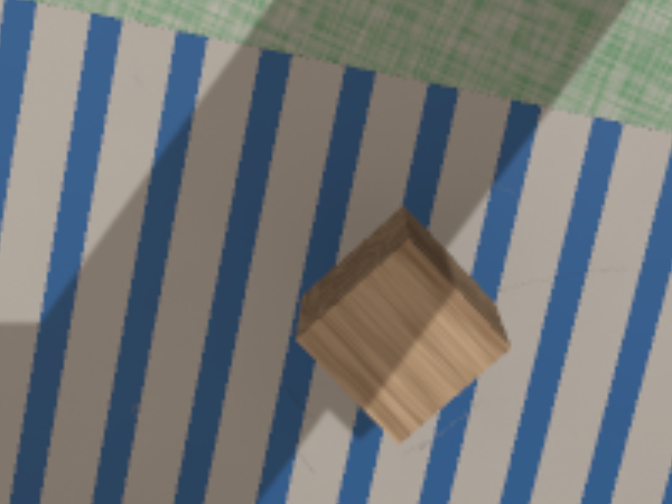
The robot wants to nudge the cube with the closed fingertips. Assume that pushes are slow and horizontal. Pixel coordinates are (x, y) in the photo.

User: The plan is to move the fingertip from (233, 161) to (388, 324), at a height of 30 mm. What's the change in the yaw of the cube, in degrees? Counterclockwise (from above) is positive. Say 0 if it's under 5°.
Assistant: 0
